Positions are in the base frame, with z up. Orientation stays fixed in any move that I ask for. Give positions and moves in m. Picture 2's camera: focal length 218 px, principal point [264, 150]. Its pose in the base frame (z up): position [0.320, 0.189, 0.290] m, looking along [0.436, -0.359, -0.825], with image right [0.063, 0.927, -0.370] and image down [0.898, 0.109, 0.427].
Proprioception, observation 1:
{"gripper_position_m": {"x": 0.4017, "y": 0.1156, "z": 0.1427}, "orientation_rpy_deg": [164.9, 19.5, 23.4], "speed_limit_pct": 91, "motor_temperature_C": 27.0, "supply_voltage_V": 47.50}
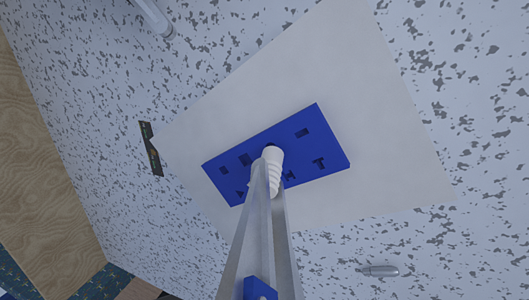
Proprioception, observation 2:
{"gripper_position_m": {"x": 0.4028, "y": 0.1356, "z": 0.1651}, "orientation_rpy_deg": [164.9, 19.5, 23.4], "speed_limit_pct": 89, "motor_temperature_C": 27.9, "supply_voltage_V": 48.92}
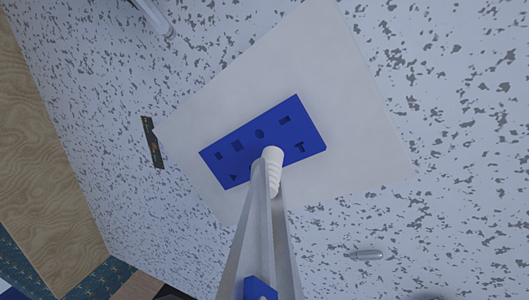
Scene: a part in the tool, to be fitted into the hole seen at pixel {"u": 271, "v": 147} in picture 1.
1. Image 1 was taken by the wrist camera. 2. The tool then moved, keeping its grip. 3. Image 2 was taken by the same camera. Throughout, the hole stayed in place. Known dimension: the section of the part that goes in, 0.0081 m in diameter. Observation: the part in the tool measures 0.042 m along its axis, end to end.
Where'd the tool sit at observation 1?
{"x": 0.4017, "y": 0.1156, "z": 0.1427}
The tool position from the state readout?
{"x": 0.4028, "y": 0.1356, "z": 0.1651}
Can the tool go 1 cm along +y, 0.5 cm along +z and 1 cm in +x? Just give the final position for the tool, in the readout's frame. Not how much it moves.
{"x": 0.4128, "y": 0.1456, "z": 0.1701}
